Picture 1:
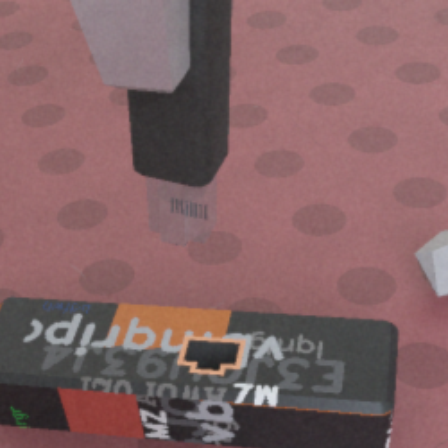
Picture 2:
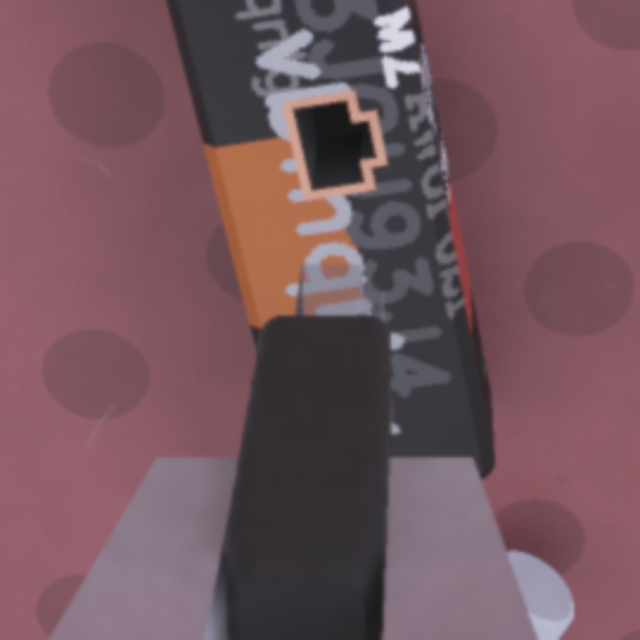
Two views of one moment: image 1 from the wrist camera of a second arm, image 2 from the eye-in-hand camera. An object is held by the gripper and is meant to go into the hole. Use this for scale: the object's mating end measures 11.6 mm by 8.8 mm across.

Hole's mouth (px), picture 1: (211, 352)
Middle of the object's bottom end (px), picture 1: (183, 228)
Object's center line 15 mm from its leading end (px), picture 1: (181, 162)
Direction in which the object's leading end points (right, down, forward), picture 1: [0.01, 0.61, 0.79]
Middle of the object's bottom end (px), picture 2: (332, 310)
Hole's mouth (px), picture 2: (329, 145)
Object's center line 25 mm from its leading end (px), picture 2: (321, 429)
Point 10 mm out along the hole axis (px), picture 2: (324, 182)
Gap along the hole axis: 35.8 mm
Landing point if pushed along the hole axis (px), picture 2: (347, 162)
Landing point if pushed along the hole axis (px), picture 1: (198, 357)
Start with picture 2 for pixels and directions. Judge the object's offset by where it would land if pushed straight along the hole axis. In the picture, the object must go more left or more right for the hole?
More left
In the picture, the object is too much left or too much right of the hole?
Too much right
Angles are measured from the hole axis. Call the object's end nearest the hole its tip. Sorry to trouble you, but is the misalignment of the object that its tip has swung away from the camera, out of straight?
Yes
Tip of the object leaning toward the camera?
No
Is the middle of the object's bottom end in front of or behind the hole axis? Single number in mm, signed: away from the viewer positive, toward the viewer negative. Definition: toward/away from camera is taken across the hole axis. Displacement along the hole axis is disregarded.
2.1
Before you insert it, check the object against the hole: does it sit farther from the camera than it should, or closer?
Farther
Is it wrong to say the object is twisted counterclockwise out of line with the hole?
Yes
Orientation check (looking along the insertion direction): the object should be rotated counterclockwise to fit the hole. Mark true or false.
True
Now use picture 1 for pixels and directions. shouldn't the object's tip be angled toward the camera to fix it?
yes
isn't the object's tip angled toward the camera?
no
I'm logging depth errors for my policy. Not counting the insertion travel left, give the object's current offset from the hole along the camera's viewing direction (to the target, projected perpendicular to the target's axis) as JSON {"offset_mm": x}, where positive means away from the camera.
{"offset_mm": -1.1}
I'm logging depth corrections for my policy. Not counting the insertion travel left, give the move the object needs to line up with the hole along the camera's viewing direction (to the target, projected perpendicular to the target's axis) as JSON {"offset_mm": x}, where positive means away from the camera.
{"offset_mm": 1.1}
